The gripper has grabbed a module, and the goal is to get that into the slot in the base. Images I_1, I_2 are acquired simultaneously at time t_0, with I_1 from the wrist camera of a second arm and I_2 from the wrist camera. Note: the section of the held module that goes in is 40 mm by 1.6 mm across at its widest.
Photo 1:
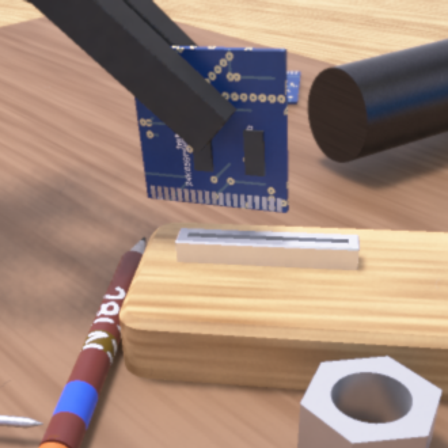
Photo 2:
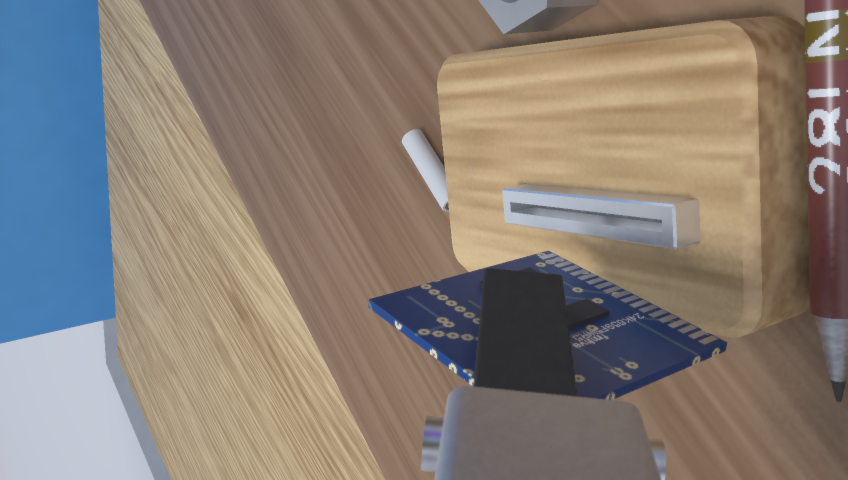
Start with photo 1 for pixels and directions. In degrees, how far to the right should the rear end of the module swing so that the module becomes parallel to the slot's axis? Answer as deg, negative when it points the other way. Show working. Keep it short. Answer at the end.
Leading end at [215, 204]
30 mm back along its center line: [207, 91]
If it were straight, that would be at [213, 91]
The difference has a component of 6.5 px to the left
At about 4.12 px/mm, that's 6.5 / 4.12 = 1.6 mm
Its rear end leans asin(1.6 / 30) = 3° that way, so its leading end points to the right
Answer: 3
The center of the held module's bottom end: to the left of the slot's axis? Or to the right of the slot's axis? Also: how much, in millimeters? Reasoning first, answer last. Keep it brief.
Leading end at [215, 204], slot at [266, 237]
Gap along the axis ≈ 2.7 mm
Pushed straight in, it lands at [216, 213]
Its miss has a component of 50.9 px to the left
Scale that way ≈ 3.84 px/mm
Offset = 50.9 / 3.84 = 13.3 mm
Answer: Left, 13.3 mm
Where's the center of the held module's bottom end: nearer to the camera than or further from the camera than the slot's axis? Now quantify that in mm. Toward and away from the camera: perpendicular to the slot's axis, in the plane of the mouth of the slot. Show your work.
Photo 1: leading end at [215, 204], slot at [266, 237]
Photo 2: leading end at [629, 295], slot at [578, 215]
Let g be the gap along the axis, d the offset away from photo 1's camera, and s the offset to the right in photo 1
s ≈ -13.2 mm
In photo 1 it looks 8.7 mm out along the axis: 0.88 g + 0.48 d + 0.02 s = 8.7
In photo 2 it looks 15.4 mm across the axis (down is positive): 0.99 d - 0.13 s = 15.4
Solving: g = 2.6 mm, d = 13.8 mm
Answer: Further, 13.8 mm
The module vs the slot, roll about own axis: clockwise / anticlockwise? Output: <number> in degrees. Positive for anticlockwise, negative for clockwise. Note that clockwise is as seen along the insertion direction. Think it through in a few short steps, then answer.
Across its leading end, its midline runs from [149, 197] to [287, 212]
Matched to the slot, that would run from [143, 205] to [291, 203]
So it's rolled about 15° clockwise
Answer: -15
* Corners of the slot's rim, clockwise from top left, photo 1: [188, 232], [348, 239], [348, 243], [187, 236]
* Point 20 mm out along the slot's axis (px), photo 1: [268, 162]
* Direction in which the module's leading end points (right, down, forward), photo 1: [0.10, 0.79, 0.60]
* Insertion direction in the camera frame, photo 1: [0.05, 0.79, 0.61]
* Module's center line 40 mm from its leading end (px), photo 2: [442, 358]
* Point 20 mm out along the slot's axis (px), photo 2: [491, 235]
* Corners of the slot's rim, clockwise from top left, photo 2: [510, 201], [661, 219], [662, 232], [510, 212]
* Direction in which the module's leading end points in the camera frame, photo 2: [0.81, -0.20, 0.56]
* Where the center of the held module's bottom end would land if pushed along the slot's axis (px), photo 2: [640, 292]
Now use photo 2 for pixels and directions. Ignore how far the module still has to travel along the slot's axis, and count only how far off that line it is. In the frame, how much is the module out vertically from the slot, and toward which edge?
16.1 mm, toward the bottom edge
